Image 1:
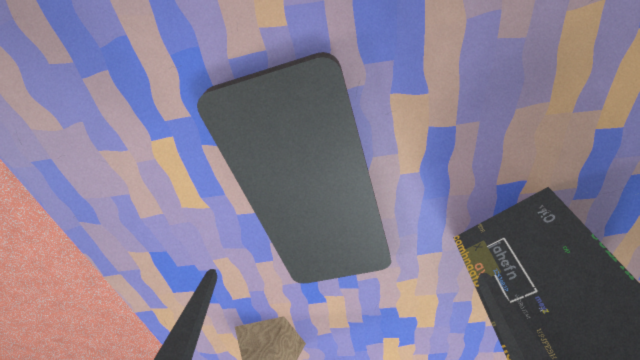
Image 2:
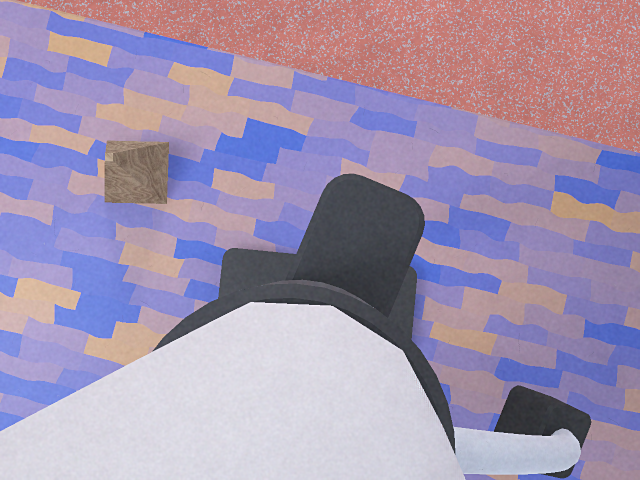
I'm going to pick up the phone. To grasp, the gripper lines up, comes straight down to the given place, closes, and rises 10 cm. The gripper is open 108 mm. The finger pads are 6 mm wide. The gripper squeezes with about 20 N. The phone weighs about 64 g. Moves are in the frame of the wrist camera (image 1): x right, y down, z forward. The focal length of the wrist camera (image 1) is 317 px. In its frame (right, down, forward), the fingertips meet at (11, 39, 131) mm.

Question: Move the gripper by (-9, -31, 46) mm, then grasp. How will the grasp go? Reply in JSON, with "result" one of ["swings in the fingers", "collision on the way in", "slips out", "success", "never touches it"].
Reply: {"result": "success"}

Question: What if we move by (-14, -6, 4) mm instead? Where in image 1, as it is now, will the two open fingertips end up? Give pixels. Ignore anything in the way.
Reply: (186, 257) and (440, 260)

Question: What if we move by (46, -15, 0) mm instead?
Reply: (326, 236) and (589, 239)
